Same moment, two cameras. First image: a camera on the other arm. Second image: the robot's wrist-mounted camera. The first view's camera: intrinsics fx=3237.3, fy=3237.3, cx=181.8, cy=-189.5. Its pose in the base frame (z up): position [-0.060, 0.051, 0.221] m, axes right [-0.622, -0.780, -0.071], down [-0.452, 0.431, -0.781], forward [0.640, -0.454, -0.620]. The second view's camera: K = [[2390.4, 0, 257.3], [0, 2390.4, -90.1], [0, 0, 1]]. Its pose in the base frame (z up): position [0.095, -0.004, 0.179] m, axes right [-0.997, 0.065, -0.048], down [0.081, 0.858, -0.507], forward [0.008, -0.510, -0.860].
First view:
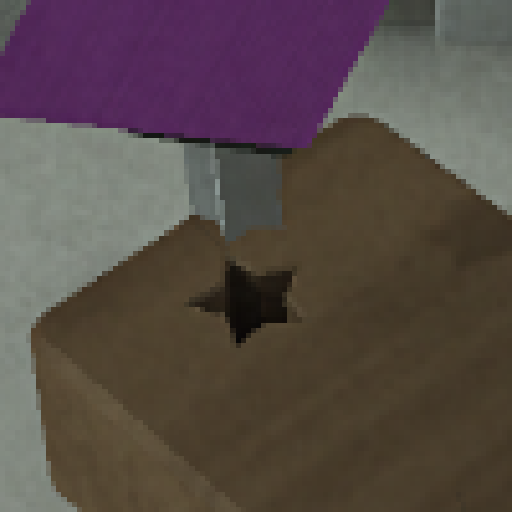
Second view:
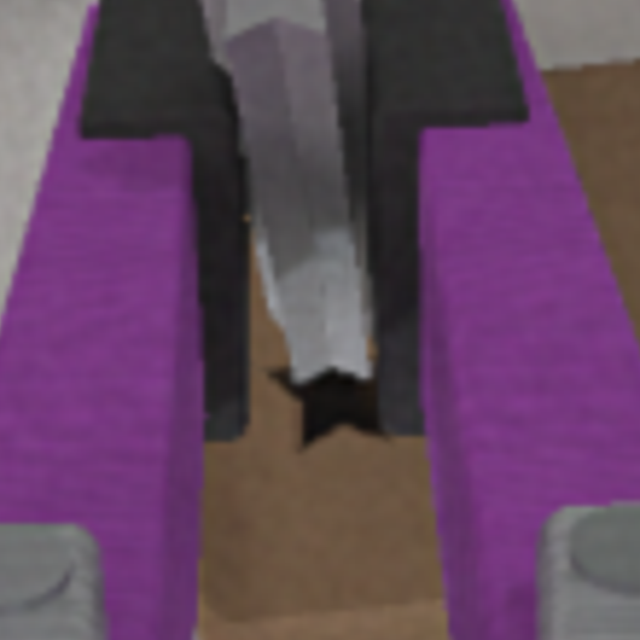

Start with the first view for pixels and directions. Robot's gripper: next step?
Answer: Turn the gripped star-shaped peg 4.1 deg anticlockwise, as seen from its rear end. Then guide it straight in.
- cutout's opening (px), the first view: x=251, y=297
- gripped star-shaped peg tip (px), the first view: x=241, y=209
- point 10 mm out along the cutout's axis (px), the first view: x=244, y=213
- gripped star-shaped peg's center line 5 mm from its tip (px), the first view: x=236, y=165
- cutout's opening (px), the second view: x=337, y=384
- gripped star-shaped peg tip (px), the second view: x=331, y=332
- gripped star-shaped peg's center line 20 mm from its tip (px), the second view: x=312, y=214
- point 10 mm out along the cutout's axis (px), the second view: x=334, y=333
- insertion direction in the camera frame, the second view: [0.05, 0.51, 0.86]
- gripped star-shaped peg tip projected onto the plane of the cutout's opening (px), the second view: x=334, y=385
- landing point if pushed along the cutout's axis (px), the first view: x=249, y=295

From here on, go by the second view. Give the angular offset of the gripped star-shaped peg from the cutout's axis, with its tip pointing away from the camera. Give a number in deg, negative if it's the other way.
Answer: 0.4
